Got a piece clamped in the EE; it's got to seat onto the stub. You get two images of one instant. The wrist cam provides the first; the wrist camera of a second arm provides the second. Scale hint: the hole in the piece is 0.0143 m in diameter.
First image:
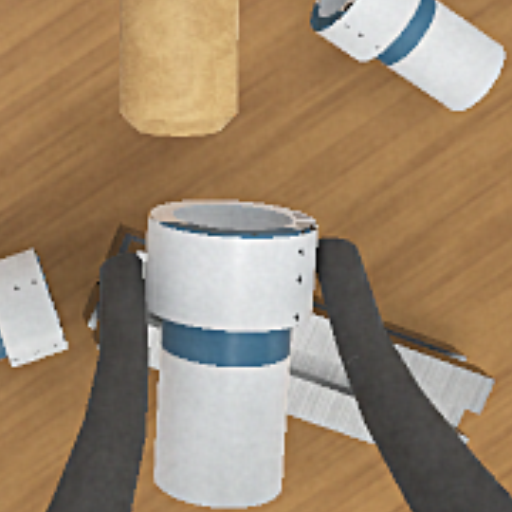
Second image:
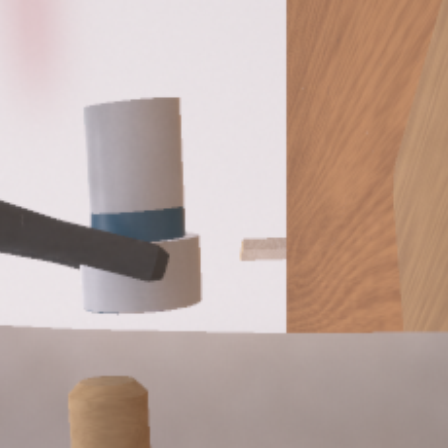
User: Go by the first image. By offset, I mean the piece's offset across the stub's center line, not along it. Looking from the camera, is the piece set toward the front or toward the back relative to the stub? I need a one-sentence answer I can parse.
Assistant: It is set toward the back.

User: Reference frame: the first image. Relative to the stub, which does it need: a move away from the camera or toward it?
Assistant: toward

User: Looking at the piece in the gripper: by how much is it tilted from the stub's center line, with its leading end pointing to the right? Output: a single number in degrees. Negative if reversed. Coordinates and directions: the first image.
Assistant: 3

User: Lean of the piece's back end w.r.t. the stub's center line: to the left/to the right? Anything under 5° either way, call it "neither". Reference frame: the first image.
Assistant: neither

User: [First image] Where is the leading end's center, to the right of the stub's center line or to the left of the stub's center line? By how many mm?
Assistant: 6 mm right

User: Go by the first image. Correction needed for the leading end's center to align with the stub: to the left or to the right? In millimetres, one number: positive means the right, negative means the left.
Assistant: -6

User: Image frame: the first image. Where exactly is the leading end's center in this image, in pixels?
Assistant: x=232, y=216

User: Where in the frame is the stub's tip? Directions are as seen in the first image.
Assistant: x=178, y=129

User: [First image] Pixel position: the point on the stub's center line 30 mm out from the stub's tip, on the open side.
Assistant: x=176, y=385

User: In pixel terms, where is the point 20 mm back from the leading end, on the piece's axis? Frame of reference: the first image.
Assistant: x=223, y=378

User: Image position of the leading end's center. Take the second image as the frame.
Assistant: x=141, y=304

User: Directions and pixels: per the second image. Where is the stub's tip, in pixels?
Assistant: x=106, y=380

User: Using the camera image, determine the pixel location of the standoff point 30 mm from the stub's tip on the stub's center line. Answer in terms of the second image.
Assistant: x=95, y=197

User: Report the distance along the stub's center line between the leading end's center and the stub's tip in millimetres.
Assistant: 12 mm

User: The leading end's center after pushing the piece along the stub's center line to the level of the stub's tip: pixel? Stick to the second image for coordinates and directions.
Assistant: x=145, y=370

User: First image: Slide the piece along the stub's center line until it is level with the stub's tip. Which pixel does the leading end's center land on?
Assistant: x=233, y=120
